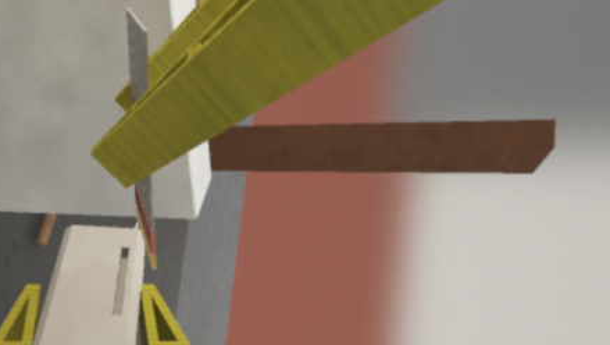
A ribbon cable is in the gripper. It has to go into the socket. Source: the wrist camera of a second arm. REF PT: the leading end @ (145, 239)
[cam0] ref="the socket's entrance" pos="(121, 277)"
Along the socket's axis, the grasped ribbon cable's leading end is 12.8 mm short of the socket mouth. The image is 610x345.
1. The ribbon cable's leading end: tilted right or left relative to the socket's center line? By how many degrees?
right, 5 deg
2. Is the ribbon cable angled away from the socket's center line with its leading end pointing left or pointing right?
right
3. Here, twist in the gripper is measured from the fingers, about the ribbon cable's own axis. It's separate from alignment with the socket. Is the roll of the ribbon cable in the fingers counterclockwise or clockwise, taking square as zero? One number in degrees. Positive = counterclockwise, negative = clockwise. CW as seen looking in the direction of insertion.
+16
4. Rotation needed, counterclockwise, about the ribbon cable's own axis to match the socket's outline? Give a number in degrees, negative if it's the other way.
-11
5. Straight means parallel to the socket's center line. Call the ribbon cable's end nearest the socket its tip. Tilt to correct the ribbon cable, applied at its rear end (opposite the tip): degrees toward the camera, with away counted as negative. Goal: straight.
5°
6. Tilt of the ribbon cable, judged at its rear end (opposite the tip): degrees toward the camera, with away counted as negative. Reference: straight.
-5°
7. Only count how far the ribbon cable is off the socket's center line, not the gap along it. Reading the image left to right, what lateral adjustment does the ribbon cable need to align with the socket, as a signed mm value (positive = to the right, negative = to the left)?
-5.7 mm
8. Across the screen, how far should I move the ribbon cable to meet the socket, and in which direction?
5.7 mm to the left
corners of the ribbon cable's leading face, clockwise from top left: (136, 215), (139, 214), (156, 268), (151, 268)
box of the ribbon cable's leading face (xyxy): [136, 214, 156, 268]
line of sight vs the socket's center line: 52 deg
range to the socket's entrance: 15.5 cm
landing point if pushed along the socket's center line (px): (143, 280)
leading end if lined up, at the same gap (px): (122, 237)
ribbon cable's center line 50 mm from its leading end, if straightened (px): (157, 27)
